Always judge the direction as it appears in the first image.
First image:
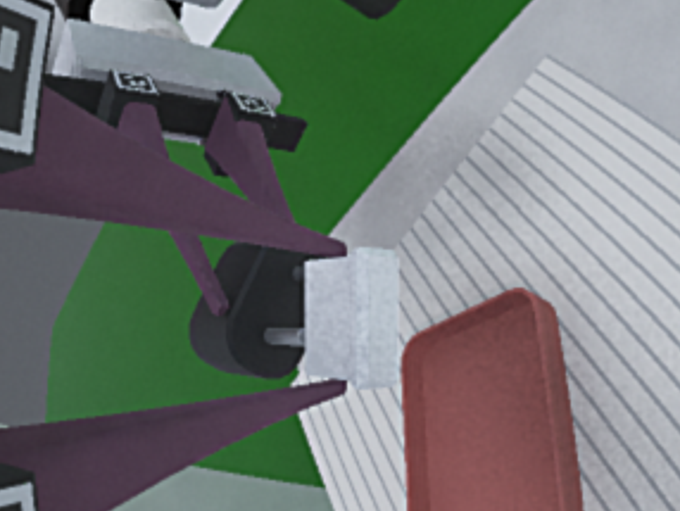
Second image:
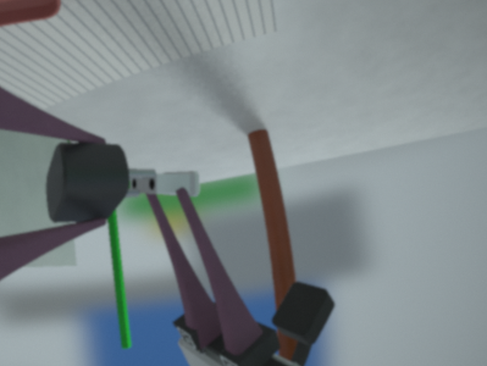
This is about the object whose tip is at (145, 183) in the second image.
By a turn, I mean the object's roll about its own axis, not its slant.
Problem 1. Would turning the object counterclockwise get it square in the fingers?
yes
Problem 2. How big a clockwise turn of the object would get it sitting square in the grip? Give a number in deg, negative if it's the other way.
-28
